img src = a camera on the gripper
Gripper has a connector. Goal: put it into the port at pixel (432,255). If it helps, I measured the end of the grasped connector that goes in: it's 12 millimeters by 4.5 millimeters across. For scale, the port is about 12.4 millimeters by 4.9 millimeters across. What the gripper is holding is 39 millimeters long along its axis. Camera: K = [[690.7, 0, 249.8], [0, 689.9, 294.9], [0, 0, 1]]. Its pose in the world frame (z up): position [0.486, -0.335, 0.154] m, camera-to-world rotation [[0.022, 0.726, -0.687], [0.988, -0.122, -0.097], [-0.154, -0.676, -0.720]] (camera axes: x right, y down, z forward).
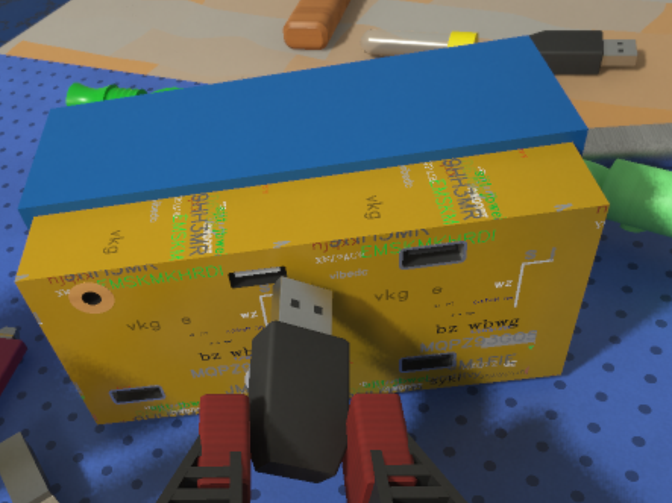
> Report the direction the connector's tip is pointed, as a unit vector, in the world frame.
[-0.97, 0.13, 0.22]
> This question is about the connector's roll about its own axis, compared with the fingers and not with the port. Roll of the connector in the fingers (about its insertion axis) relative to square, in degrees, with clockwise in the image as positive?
22.1°
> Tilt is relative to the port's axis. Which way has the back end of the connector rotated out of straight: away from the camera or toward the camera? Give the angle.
Away from the camera, 11.8°
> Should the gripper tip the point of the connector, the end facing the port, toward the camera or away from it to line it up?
Away from it
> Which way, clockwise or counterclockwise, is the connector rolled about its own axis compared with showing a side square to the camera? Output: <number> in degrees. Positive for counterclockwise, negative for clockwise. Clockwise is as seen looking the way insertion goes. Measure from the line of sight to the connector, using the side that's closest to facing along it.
-26.0
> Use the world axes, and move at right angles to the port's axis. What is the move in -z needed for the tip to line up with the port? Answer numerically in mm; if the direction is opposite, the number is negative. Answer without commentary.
-1.4
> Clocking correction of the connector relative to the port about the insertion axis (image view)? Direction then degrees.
CCW 32.6 deg
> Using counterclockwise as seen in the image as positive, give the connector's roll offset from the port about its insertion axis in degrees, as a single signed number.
-32.6
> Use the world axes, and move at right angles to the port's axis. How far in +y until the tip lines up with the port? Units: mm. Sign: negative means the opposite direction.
27.4
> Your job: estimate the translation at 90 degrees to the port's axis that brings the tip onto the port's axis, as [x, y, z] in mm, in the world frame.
[0.0, 27.4, 1.4]
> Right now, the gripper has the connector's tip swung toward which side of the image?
Right
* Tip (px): (302, 287)
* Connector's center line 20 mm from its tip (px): (299, 375)
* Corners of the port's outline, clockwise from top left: (402, 250), (464, 242), (462, 260), (402, 267)
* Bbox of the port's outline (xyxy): [402, 242, 464, 267]
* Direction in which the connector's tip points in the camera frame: [0.07, -0.87, 0.50]
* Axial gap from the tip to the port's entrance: 3.2 mm
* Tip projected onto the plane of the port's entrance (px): (301, 276)
